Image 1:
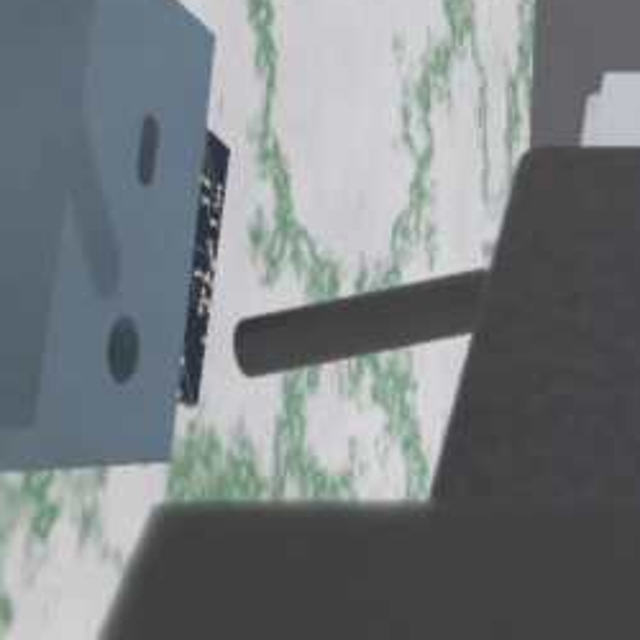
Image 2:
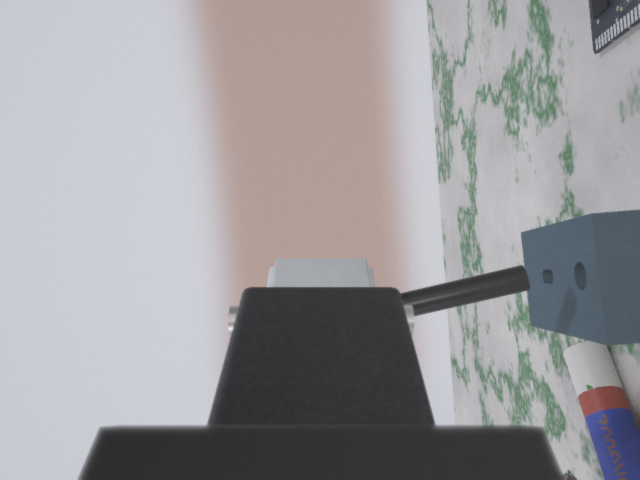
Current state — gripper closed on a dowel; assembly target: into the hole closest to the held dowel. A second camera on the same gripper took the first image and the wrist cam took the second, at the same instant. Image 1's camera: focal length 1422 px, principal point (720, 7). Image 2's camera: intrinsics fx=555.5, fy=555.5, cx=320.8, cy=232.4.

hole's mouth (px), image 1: (123, 349)
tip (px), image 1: (249, 347)
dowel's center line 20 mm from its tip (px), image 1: (450, 306)
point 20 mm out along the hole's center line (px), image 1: (335, 335)
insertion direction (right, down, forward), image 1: [-1.00, 0.08, 0.05]
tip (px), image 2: (525, 277)
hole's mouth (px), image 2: (580, 276)
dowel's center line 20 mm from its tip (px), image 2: (432, 298)
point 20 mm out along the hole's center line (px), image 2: (485, 283)
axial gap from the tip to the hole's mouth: 11.7 mm
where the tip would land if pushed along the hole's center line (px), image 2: (580, 273)
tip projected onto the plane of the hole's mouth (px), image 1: (125, 355)
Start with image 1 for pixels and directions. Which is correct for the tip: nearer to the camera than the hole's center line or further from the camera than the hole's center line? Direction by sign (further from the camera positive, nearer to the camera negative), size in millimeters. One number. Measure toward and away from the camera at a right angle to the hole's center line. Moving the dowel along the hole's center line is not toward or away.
+0.5
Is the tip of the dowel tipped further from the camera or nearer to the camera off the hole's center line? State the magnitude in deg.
further, 8°
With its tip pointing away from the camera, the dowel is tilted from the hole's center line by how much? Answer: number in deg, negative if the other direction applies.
+8
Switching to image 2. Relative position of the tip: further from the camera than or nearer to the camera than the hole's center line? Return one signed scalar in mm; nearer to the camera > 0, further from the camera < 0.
+0.5
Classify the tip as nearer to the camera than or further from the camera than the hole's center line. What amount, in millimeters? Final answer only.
nearer, 0.5 mm
